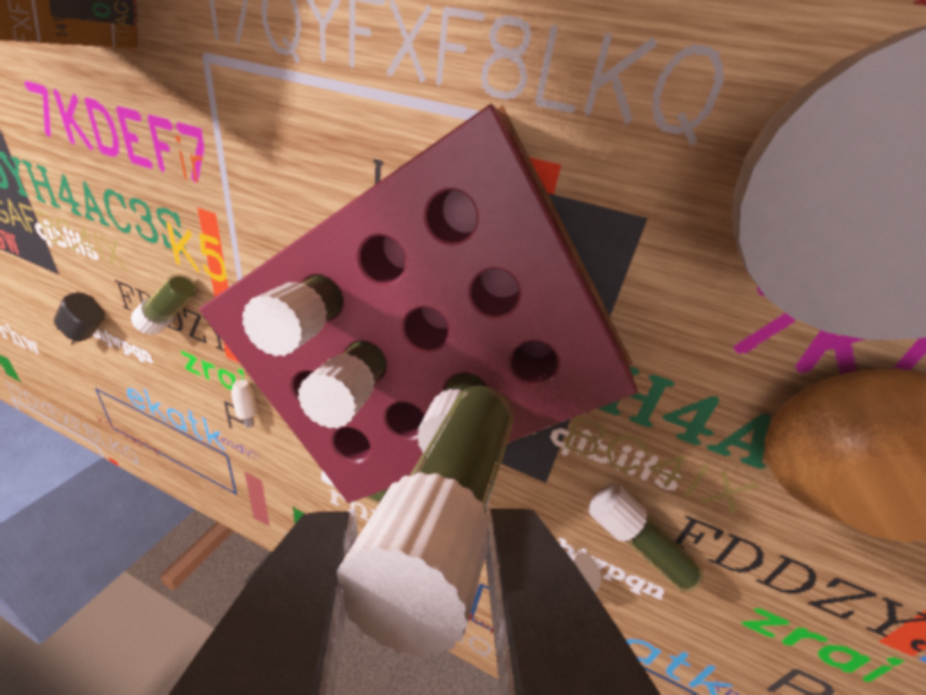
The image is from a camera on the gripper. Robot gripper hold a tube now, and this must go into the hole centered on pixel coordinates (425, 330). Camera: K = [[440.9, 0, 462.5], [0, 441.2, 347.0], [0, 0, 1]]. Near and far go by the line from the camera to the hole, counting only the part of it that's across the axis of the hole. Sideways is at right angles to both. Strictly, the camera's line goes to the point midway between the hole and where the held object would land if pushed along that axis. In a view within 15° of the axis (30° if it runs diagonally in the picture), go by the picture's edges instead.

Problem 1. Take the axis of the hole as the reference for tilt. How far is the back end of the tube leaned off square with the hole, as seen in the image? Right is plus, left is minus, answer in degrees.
-4°

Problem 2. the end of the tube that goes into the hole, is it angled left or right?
right

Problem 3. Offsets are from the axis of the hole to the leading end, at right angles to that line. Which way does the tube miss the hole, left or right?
right

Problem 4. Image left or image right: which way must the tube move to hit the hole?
Image left

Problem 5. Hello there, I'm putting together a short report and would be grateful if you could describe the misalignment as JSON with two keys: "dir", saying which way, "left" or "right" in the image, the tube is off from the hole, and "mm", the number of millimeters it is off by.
{"dir": "right", "mm": 24}
